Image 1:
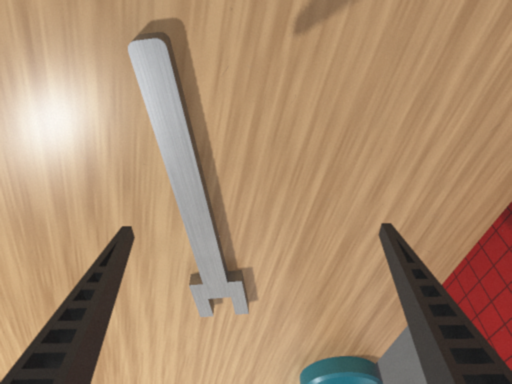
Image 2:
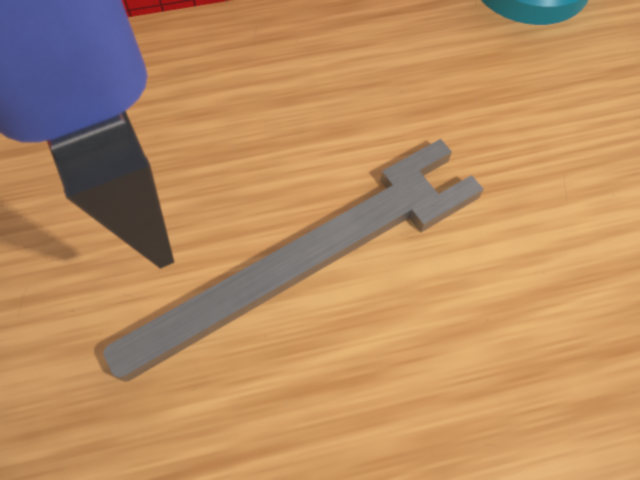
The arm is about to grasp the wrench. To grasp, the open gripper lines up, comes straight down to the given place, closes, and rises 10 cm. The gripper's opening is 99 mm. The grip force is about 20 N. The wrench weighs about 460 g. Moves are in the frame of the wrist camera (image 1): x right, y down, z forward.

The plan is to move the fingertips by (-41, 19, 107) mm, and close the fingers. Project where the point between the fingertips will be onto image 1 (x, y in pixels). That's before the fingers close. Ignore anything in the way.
(197, 242)

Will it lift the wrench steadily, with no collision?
No.

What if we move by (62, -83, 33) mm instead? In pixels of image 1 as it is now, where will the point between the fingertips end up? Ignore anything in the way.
(382, 53)

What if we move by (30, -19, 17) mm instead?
(322, 184)

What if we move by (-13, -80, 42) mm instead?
(230, 66)

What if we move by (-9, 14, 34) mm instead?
(237, 250)

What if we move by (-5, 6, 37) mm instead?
(246, 235)

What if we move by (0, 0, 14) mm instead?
(256, 227)

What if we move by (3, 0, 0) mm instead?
(263, 230)

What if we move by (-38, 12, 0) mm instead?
(162, 259)
